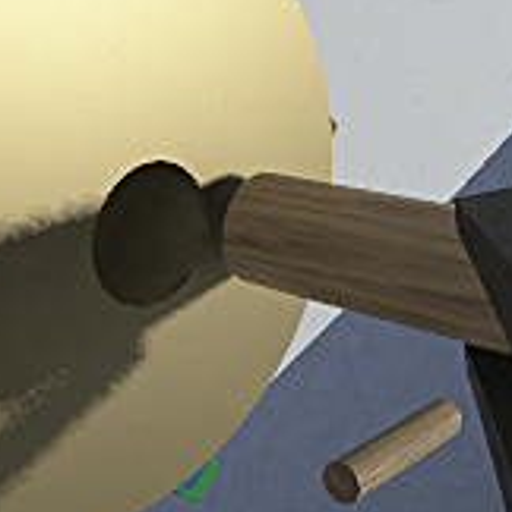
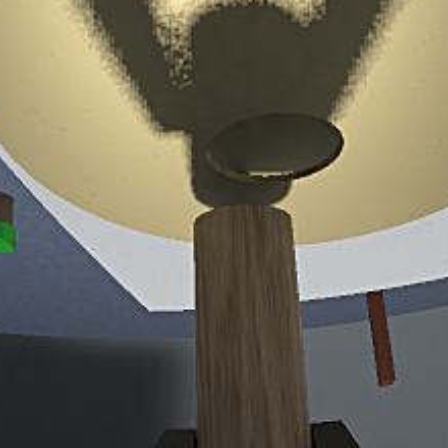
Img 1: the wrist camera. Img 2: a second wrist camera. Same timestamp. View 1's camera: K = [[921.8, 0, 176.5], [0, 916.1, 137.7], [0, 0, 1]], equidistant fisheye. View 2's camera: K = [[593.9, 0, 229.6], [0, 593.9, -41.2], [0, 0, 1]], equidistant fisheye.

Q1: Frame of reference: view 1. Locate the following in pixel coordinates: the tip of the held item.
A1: (260, 227)
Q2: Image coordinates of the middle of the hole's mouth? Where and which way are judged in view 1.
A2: (152, 235)
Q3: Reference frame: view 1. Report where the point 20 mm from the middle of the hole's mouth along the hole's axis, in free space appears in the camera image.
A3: (237, 262)
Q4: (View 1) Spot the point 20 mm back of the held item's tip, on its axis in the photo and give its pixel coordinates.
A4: (352, 248)
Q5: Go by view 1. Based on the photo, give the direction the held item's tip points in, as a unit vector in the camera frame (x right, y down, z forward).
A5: [-0.70, -0.12, 0.70]
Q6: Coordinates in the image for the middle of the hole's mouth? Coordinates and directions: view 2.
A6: (275, 151)
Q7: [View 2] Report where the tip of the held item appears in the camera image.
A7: (242, 223)
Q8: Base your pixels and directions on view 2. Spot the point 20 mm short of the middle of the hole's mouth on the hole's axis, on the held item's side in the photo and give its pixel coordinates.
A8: (284, 250)
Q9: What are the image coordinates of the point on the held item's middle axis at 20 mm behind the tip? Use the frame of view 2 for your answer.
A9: (247, 315)
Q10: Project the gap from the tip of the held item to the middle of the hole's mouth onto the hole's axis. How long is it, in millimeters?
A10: 5.9 mm
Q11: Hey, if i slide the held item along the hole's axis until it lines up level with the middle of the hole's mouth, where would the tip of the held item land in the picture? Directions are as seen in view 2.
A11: (241, 198)
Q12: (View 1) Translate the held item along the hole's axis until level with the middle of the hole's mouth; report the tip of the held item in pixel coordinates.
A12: (236, 221)
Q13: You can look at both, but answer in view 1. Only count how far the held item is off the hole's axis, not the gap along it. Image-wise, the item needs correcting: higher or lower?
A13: Lower
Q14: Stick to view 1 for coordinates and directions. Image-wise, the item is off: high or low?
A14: High
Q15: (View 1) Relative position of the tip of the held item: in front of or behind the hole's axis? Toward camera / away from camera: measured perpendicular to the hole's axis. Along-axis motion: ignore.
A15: behind
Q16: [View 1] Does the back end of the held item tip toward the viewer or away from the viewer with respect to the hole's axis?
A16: away
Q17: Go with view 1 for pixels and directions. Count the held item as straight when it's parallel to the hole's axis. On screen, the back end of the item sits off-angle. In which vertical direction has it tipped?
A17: Up
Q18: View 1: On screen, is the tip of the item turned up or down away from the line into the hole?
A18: down
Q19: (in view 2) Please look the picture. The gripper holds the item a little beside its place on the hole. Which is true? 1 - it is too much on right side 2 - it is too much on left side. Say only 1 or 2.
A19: 2
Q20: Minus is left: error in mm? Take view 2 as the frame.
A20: -7.3 mm
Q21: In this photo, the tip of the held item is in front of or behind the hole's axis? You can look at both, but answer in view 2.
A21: behind
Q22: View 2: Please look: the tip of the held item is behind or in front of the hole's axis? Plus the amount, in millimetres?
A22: 19.1 mm behind
